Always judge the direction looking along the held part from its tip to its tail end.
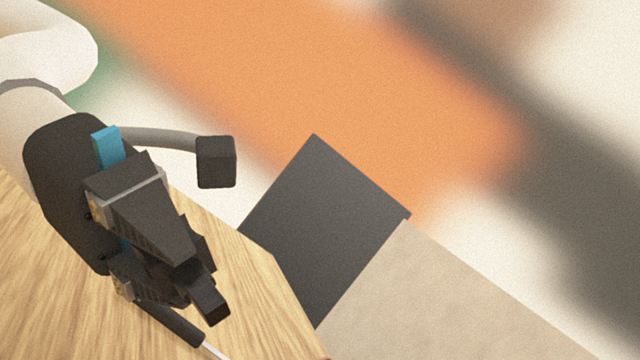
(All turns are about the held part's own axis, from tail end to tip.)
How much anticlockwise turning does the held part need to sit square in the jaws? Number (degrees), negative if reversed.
-9
